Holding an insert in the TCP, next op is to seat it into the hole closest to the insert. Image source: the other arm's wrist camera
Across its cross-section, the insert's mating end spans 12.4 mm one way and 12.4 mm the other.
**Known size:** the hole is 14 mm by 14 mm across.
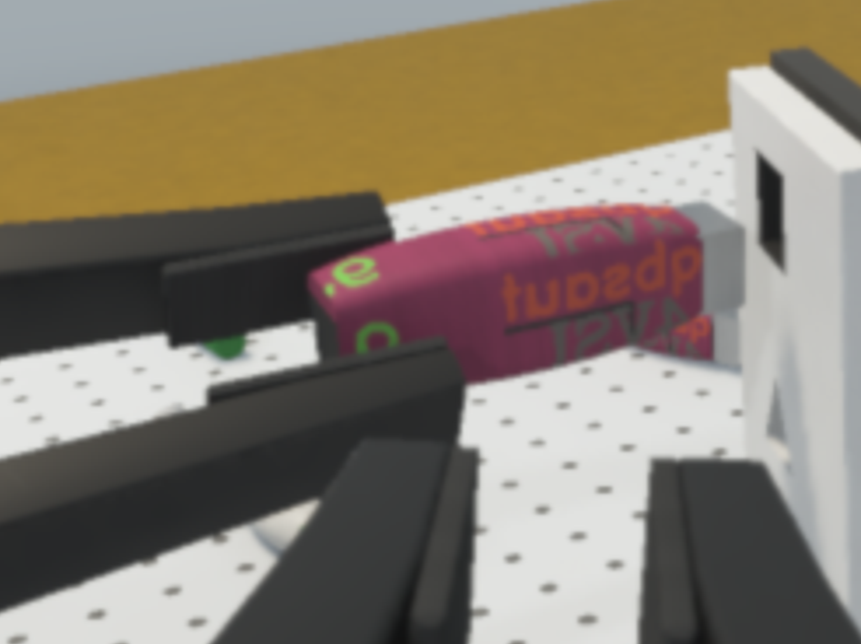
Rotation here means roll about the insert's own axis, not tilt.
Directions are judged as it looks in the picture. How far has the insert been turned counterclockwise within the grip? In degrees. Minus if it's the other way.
26
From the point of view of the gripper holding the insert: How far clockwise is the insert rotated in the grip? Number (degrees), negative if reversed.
-26
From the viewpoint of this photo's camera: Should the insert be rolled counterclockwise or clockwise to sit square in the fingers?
Clockwise
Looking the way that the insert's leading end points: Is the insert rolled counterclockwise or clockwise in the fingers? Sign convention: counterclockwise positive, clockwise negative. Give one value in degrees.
26
